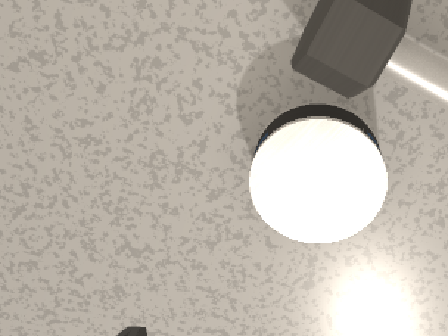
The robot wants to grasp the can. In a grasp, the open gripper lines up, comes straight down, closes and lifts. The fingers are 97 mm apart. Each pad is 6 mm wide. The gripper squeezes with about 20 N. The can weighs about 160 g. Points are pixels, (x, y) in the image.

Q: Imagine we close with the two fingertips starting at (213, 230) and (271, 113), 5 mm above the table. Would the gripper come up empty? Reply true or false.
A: true
